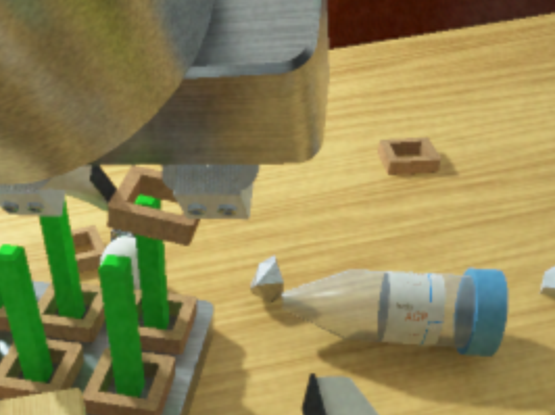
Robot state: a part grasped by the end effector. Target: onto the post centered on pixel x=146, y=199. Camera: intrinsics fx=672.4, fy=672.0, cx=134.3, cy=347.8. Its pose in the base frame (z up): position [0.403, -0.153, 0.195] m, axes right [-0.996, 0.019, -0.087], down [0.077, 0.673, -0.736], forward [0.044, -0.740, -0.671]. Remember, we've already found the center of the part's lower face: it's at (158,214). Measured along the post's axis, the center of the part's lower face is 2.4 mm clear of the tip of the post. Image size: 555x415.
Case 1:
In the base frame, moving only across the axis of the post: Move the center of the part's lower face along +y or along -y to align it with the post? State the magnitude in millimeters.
14.8 mm -y
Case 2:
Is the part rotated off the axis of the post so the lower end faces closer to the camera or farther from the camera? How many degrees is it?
2.7° farther
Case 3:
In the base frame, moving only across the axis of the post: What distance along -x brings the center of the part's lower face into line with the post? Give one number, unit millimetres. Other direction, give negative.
-3.7
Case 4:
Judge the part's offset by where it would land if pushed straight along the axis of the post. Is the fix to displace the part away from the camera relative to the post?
Yes
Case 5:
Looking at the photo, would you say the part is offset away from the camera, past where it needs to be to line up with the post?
No
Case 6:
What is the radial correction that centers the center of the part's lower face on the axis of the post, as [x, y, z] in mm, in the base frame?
[3.7, -14.8, 0.0]
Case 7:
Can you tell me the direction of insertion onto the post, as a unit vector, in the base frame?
[0.00, 0.00, -1.00]
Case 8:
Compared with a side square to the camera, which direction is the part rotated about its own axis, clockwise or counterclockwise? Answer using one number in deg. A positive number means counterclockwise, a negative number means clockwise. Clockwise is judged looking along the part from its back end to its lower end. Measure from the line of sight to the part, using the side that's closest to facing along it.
-11.4
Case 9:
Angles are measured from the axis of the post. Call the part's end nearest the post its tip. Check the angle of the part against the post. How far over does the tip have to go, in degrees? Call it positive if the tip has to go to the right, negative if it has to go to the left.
+9.1°
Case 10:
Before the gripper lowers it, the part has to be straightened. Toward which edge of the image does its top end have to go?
Left
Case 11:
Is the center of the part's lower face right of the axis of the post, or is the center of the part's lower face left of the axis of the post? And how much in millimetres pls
3.7 mm right
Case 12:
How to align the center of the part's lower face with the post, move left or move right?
Left
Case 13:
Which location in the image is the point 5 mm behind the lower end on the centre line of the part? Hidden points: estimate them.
(159,201)
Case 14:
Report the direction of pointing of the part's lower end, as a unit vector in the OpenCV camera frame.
[-0.07, 0.71, 0.70]
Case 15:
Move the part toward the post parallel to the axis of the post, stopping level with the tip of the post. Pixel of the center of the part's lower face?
(158,220)
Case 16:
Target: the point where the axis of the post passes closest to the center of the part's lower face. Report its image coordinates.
(145,193)
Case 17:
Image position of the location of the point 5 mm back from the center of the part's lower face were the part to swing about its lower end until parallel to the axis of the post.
(157,201)
